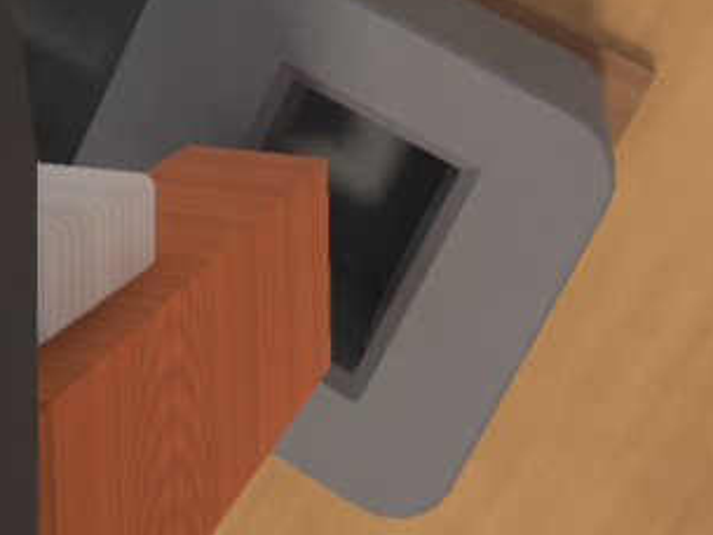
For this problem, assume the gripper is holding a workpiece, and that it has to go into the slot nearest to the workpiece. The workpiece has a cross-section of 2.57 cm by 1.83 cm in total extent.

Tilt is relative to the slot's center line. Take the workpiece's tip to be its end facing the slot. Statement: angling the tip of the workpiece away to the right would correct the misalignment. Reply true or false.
false
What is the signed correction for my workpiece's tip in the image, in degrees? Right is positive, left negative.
-7°
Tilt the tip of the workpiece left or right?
Left
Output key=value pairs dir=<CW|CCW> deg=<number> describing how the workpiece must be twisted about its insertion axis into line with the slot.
dir=CW deg=27
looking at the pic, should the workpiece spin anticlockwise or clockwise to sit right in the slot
clockwise
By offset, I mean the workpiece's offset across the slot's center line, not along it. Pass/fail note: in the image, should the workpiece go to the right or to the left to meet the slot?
To the right
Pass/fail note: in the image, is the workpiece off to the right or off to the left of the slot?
Off to the left
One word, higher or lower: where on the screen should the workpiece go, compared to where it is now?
higher
